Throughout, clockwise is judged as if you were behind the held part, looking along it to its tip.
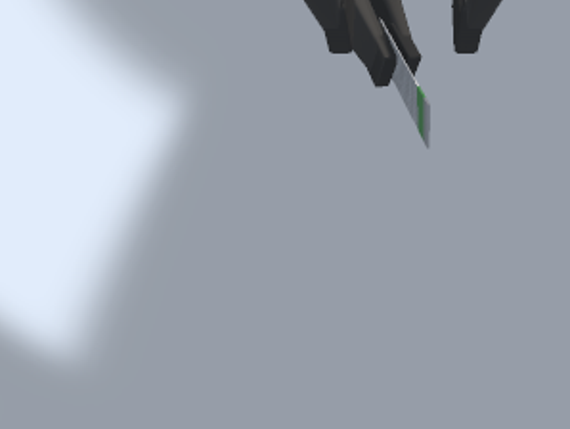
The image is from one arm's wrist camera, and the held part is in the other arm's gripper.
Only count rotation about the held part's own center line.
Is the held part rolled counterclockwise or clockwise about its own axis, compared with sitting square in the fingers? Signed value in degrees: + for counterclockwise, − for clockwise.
-14.3

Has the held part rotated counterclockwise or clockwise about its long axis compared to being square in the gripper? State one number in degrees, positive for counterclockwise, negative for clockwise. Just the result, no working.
-14.3
